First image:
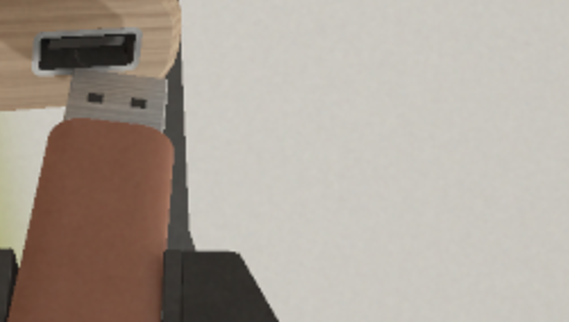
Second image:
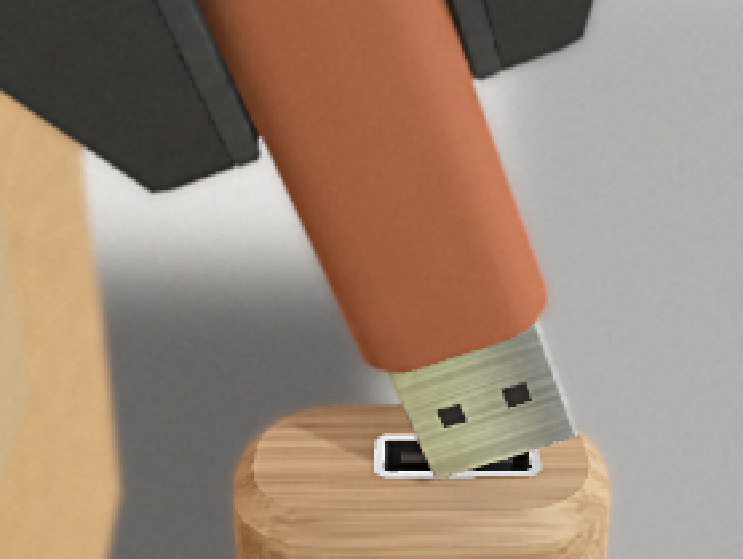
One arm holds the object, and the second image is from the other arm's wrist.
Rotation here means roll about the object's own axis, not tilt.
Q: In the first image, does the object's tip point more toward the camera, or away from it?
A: away
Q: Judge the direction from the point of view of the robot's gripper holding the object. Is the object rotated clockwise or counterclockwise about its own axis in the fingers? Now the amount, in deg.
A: clockwise, 6.3°
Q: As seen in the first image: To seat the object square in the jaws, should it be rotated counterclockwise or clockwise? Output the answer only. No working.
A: counterclockwise
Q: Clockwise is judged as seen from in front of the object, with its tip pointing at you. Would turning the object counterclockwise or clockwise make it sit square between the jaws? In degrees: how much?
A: clockwise, 6.3°
